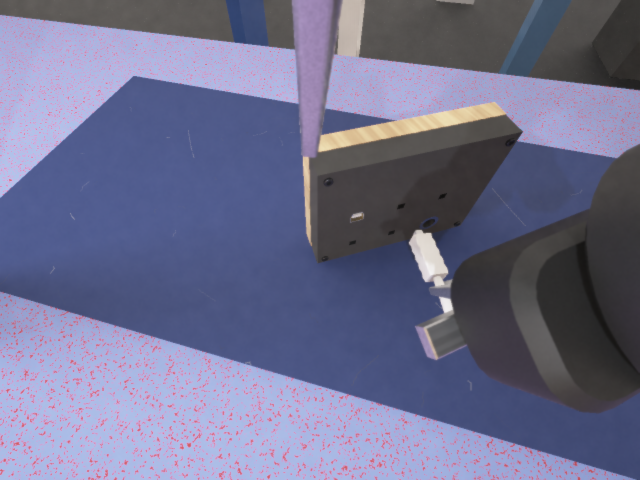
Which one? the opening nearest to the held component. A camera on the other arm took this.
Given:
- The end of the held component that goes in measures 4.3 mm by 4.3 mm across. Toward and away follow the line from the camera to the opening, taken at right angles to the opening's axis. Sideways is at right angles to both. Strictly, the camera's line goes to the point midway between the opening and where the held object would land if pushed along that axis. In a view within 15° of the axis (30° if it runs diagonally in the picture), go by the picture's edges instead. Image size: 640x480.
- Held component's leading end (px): (417, 231)
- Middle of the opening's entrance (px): (400, 206)
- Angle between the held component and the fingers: 66 degrees
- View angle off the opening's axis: 59 degrees
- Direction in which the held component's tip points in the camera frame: [-0.18, -0.82, 0.54]
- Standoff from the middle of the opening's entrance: 19 mm
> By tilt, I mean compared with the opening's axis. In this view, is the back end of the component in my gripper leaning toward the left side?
Yes
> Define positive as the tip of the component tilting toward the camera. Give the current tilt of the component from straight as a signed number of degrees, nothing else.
-4
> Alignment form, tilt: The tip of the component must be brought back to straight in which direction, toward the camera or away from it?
The tip must be brought back 4° toward the camera.
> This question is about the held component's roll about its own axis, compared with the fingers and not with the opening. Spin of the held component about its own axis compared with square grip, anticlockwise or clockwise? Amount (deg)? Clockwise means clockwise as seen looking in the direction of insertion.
Can't tell exactly from this view: probably between 52 degrees clockwise and 13 degrees anticlockwise. I'd look again from closer, or from another side.
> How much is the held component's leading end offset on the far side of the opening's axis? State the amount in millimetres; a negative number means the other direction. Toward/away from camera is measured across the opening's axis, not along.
5
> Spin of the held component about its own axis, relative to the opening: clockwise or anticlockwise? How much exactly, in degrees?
Can't tell exactly from this view: somewhere between 31 degrees clockwise and 34 degrees anticlockwise. I'd look again from closer, or from another side.
